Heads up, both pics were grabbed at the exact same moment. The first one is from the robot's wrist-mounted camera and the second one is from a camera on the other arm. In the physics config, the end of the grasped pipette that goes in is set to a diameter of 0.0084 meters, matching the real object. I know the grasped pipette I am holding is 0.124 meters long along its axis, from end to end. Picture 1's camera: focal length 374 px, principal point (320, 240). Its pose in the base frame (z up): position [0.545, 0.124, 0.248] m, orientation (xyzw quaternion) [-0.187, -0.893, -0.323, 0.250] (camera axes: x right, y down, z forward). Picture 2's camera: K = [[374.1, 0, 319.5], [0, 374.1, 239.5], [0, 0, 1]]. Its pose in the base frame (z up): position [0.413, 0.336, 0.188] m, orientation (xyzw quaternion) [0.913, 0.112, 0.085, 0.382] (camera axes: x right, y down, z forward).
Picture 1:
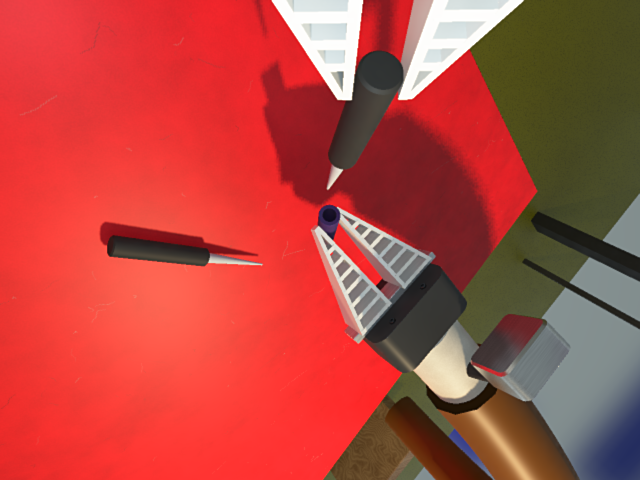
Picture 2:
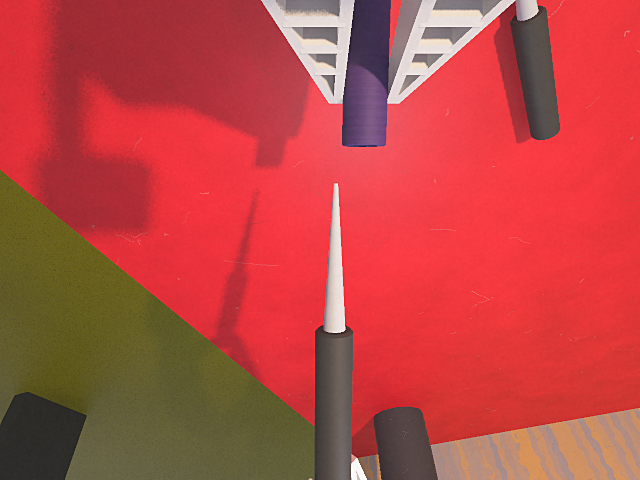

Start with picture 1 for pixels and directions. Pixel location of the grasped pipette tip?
(327, 188)

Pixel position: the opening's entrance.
(329, 215)

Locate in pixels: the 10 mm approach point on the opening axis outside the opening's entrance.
(330, 210)

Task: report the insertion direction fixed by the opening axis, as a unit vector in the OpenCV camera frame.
[-0.03, 0.21, 0.98]

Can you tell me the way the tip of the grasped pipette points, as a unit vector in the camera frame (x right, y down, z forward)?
[-0.11, 0.15, 0.98]

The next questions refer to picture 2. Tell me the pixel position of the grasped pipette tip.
(335, 183)

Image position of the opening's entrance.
(363, 146)

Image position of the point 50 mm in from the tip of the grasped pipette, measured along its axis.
(334, 317)

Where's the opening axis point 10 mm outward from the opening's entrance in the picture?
(363, 176)

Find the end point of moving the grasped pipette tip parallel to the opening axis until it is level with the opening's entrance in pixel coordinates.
(336, 147)

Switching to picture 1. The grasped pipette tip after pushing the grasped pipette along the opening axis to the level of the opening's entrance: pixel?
(326, 195)

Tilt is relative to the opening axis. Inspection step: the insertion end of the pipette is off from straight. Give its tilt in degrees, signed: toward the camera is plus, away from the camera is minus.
-2.9°

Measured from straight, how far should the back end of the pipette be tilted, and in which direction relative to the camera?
2.9°, away from the camera

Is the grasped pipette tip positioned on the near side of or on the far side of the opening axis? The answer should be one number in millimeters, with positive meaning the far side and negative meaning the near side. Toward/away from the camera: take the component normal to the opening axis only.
13

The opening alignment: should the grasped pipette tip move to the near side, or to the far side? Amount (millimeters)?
near side, 13 mm

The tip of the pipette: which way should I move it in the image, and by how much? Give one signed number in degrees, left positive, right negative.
-5.1°

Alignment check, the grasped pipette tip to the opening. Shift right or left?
right

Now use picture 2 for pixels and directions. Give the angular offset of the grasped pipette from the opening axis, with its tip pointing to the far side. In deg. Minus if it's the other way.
5.9

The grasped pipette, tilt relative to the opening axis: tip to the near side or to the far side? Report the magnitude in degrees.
far side, 5.9°

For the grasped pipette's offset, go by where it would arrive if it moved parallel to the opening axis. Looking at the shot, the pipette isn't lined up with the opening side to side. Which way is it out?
Left
